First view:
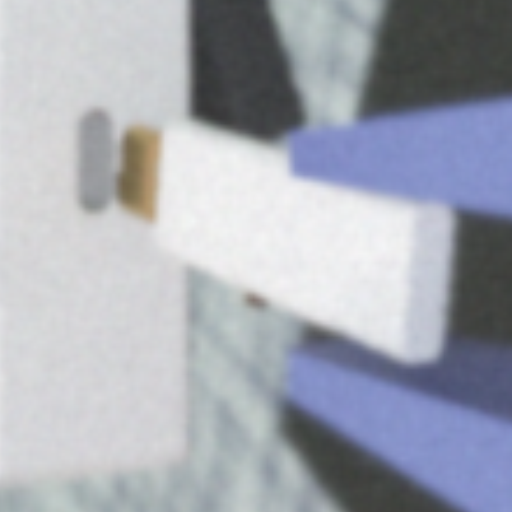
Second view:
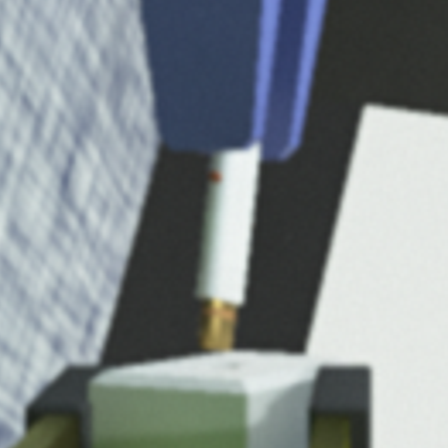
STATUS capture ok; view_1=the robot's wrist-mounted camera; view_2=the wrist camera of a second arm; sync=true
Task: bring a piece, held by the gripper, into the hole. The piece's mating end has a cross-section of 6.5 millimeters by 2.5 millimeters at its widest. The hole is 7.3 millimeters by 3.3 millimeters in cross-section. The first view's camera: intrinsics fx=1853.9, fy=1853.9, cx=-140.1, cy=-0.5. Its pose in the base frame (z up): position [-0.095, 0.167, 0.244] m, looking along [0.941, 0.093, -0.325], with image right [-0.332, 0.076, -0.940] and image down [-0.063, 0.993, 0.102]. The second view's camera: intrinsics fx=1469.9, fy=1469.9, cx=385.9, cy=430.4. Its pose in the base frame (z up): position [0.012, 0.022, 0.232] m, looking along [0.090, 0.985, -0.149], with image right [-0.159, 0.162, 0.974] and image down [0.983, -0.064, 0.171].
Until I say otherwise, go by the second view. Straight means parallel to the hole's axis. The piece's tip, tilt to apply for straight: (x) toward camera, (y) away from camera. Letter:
y
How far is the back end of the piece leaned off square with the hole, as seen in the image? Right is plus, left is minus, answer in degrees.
5°
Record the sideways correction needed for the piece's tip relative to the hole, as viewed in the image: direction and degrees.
Right, 5°
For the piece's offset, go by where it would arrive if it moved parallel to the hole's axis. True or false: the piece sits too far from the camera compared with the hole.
True
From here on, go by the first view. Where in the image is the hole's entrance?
(97, 161)
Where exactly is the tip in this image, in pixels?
(131, 167)
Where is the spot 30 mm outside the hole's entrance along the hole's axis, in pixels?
(386, 202)
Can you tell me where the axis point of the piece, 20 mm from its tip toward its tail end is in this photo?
(303, 235)
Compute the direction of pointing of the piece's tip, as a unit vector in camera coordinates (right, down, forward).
[-0.39, -0.13, 0.91]
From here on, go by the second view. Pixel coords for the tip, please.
(214, 349)
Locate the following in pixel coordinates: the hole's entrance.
(226, 365)
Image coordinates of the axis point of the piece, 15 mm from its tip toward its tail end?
(227, 224)
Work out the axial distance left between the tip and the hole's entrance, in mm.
1.8
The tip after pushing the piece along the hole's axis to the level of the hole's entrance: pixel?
(213, 364)
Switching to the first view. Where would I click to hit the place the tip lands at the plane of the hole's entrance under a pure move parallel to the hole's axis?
(118, 165)
